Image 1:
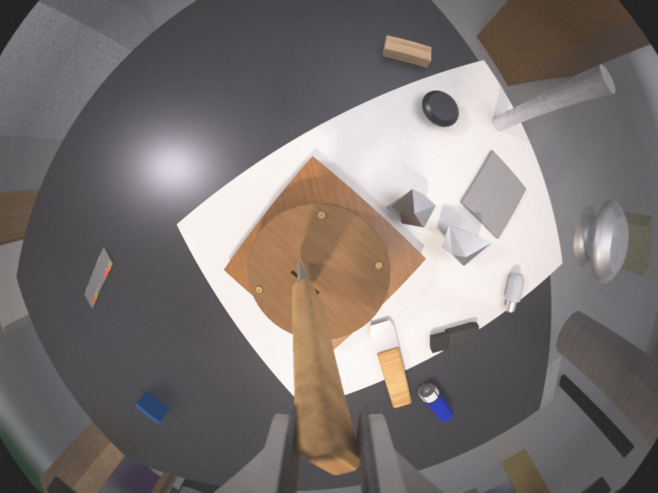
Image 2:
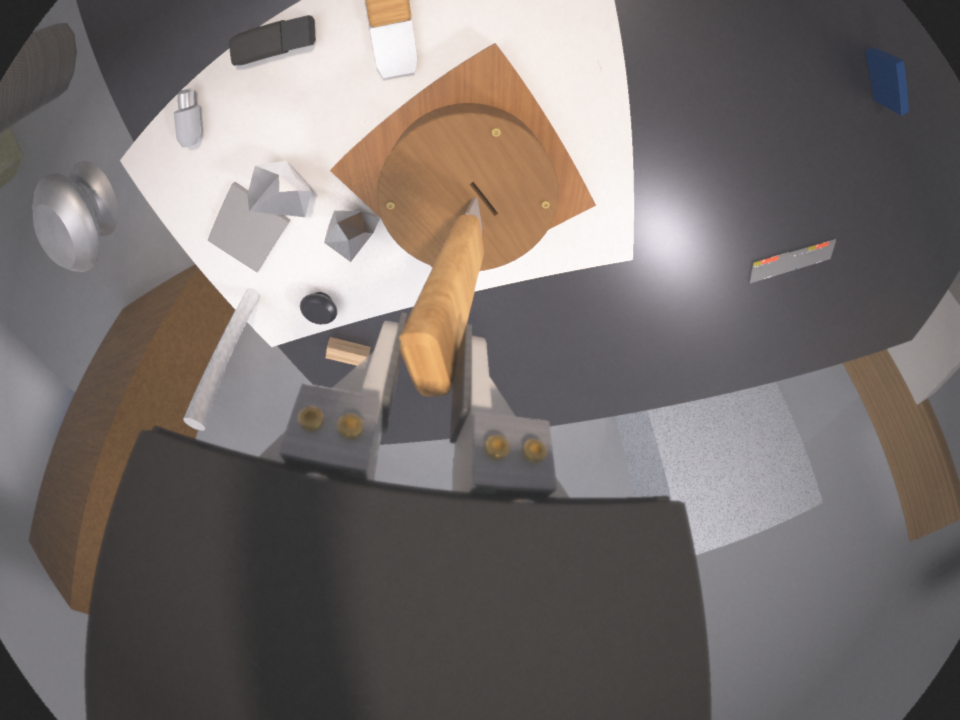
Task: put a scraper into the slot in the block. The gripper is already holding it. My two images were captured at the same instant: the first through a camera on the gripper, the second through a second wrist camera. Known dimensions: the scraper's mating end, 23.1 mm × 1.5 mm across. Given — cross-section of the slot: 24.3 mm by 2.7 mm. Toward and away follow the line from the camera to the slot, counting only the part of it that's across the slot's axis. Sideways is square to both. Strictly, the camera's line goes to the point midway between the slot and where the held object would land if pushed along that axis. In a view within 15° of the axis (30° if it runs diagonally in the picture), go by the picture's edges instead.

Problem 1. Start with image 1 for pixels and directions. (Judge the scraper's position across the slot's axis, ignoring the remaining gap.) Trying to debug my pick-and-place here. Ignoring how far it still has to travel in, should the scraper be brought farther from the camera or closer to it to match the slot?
Farther

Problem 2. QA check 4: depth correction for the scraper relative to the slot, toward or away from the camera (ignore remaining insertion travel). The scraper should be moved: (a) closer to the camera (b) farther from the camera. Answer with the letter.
b

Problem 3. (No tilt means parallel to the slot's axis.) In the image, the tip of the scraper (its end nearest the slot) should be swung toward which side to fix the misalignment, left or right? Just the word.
right

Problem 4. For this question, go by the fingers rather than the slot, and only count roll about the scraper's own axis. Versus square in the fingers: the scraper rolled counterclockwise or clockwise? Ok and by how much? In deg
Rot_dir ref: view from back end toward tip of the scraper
Counterclockwise, 23 degrees

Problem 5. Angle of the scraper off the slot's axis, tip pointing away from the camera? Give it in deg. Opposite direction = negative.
-1

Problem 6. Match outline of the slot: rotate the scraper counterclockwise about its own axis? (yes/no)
Yes

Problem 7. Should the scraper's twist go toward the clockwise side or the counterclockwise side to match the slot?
counterclockwise
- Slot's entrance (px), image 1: [305, 282]
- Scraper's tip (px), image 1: [305, 272]
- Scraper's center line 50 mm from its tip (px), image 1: [310, 314]
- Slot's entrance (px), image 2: [484, 199]
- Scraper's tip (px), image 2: [479, 213]
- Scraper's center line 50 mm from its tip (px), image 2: [465, 251]
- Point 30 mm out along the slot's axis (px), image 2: [487, 226]
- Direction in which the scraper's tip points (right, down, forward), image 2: [0.12, -0.68, 0.72]
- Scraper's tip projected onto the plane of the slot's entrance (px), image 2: [479, 211]
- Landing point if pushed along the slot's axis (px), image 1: [306, 271]

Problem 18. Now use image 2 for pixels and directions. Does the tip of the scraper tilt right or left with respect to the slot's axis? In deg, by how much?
Right, 8 degrees
